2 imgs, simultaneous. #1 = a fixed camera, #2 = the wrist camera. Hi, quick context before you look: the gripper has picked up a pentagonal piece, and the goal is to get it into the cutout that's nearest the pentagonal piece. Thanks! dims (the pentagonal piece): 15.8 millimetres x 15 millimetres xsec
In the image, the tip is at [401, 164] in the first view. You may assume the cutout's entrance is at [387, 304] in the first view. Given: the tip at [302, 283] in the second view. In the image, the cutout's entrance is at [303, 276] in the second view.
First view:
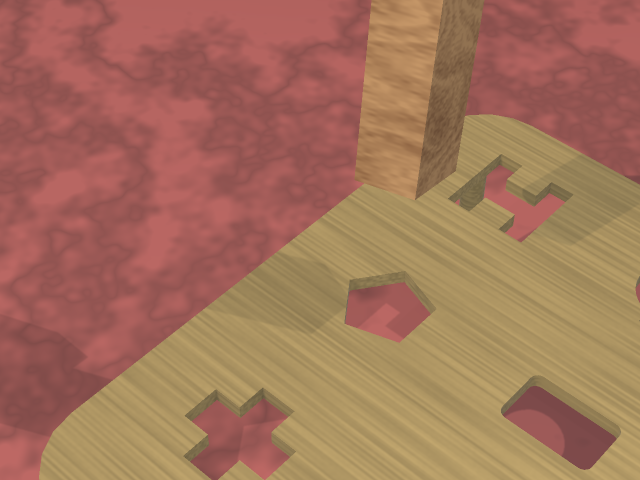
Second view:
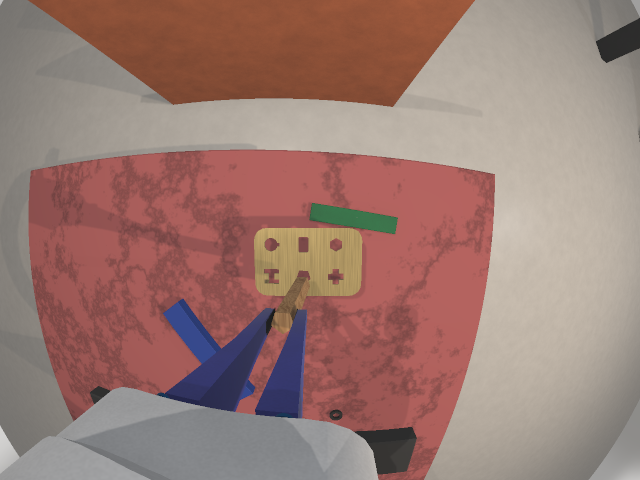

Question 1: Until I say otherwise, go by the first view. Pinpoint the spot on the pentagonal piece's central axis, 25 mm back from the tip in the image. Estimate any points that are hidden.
[419, 24]
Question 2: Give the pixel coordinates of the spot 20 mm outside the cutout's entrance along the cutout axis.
[392, 223]
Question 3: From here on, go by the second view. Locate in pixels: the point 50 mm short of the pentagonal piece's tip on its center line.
[294, 298]
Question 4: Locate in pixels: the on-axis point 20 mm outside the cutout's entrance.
[302, 281]
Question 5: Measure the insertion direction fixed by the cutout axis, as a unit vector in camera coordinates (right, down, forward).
[-0.02, -0.09, 1.00]
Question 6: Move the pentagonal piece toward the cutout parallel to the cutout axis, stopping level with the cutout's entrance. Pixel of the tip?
[303, 275]
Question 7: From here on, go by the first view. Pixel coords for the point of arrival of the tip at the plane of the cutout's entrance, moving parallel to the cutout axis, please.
[391, 307]
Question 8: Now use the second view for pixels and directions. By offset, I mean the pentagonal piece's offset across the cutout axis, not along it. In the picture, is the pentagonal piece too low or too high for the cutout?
It's too high in the picture.
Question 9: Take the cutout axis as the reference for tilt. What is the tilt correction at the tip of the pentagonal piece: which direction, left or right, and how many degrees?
Left, 5°
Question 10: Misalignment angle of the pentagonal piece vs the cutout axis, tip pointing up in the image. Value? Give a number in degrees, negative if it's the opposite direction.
0
